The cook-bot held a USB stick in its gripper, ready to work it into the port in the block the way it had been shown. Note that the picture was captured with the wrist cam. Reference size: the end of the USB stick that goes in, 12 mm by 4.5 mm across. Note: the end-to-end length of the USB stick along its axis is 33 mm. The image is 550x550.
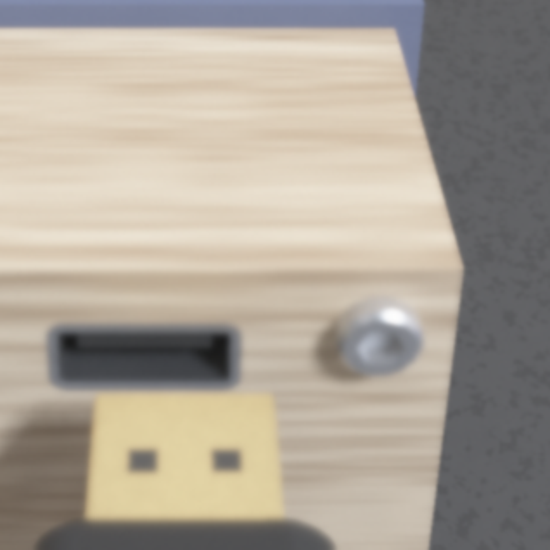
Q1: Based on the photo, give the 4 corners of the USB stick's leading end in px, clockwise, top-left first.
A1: (95, 391), (274, 391), (272, 439), (97, 439)
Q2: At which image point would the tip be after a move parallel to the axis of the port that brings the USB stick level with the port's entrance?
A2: (184, 357)
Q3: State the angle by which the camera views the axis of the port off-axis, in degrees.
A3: 45°
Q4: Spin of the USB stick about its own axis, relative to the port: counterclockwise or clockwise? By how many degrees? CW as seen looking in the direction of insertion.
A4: 0°
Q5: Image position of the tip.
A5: (184, 415)
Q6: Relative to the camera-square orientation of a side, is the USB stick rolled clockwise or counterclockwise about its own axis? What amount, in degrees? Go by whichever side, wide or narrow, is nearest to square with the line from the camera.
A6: 0°
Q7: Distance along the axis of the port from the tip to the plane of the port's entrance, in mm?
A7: 5.3 mm
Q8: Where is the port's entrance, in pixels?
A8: (144, 357)
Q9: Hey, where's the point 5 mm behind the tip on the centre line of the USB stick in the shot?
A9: (184, 476)
